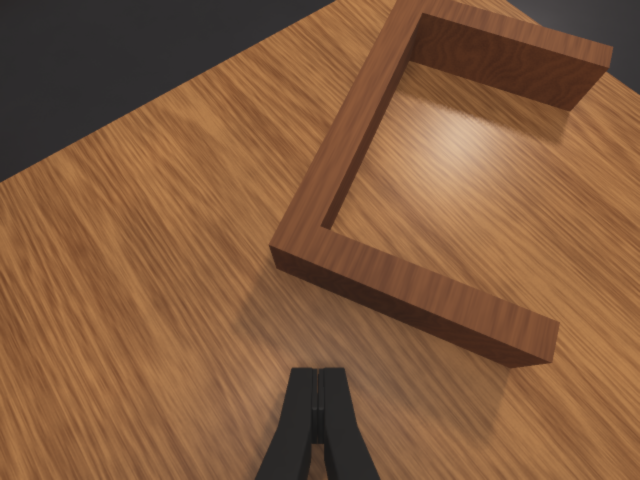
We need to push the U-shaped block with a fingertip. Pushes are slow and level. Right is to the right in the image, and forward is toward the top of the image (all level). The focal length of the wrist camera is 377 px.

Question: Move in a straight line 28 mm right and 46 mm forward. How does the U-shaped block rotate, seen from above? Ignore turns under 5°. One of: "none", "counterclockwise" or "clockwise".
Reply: none

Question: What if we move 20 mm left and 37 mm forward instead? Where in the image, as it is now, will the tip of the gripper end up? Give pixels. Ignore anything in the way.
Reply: (270, 289)

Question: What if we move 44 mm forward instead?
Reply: (318, 274)
